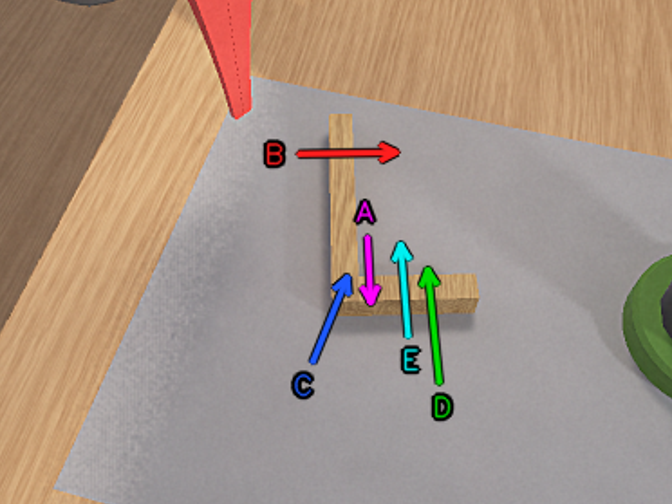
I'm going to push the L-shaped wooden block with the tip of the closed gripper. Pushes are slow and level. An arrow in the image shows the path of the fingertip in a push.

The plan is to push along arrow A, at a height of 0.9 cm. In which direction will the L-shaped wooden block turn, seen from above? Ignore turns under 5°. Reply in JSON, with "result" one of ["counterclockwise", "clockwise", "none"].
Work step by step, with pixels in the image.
The push goes from (367, 237) to (370, 302).
In the image, it goes mostly down.
The center of mass is at (366, 235).
The push's line passes through the center of mass.
Pushing down, through the center of mass, slides it with almost no turn.
Answer: {"result": "none"}
